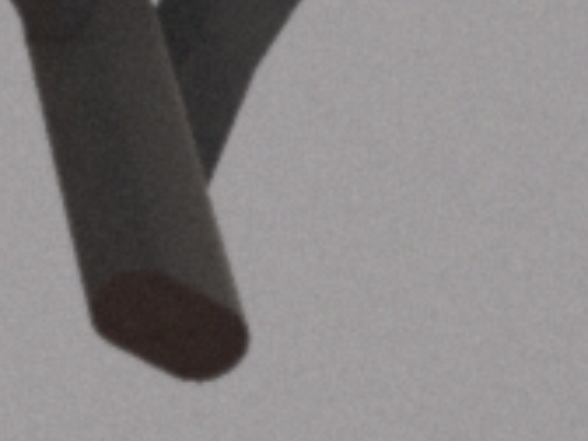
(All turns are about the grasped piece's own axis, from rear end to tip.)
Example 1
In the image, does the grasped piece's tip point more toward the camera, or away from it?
toward
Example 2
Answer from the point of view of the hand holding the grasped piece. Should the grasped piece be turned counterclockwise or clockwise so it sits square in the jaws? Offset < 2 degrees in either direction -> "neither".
counterclockwise
